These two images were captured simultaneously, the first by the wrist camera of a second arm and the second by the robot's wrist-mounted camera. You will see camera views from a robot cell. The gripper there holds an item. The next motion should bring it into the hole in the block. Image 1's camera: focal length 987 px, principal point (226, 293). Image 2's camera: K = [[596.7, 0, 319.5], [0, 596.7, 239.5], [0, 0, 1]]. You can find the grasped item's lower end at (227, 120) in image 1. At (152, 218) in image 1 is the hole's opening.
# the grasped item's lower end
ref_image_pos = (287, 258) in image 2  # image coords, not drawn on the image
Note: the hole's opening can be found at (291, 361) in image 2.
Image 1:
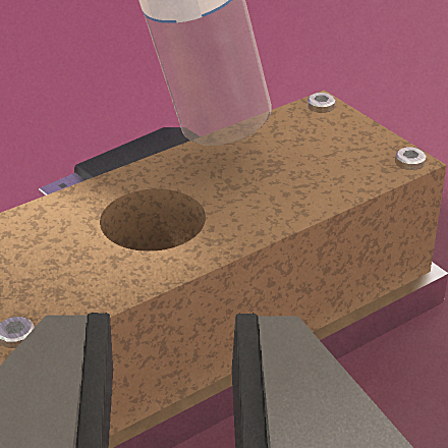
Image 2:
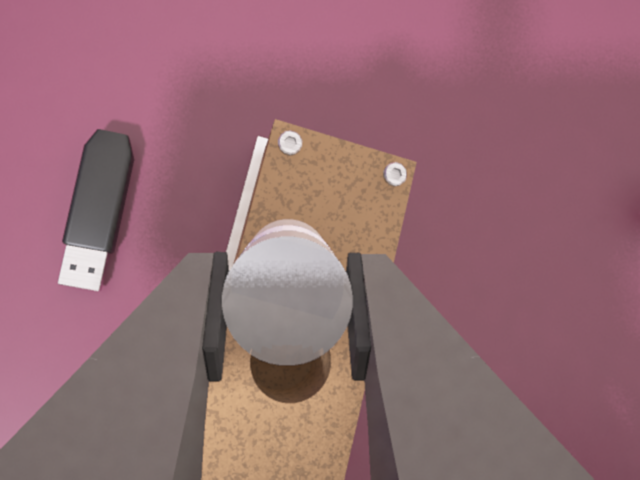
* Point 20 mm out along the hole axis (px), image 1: (146, 132)
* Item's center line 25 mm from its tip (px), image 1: (196, 14)
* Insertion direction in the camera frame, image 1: [0.01, 0.76, 0.65]
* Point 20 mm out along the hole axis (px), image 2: (303, 369)
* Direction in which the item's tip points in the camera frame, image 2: [-0.05, -0.08, 1.00]
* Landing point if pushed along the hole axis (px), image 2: (282, 261)
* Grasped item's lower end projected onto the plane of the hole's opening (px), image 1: (227, 160)
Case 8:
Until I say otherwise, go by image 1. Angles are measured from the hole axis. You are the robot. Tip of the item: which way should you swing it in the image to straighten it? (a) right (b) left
b
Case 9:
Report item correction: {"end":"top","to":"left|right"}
{"end":"top","to":"right"}
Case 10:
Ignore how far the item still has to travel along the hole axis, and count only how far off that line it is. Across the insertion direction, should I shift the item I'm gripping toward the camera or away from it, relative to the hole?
I should shift it toward the camera.
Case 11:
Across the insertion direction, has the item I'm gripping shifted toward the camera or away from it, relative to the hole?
It has shifted away from the camera.
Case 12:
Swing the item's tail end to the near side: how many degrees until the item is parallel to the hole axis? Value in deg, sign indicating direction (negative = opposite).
-3
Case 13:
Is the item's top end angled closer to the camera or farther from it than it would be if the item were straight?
It's angled closer to the camera.
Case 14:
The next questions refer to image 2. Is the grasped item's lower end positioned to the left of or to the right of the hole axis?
Left
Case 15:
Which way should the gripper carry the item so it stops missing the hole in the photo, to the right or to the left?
It should carry it to the right.
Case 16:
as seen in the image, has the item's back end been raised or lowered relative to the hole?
it's been lowered.
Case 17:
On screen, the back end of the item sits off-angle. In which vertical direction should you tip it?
Up
